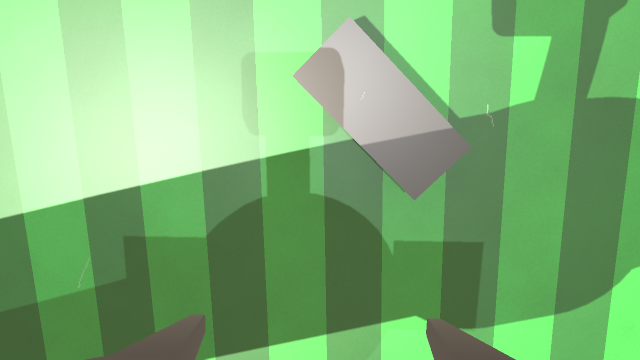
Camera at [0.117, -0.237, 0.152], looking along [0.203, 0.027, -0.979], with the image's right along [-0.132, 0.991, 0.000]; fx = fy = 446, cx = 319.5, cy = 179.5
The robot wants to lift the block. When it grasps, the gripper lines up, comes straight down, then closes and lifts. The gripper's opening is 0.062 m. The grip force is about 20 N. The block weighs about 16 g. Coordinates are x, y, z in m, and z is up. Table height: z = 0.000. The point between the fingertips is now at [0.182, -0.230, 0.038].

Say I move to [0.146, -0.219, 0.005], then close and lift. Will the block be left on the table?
Yes.
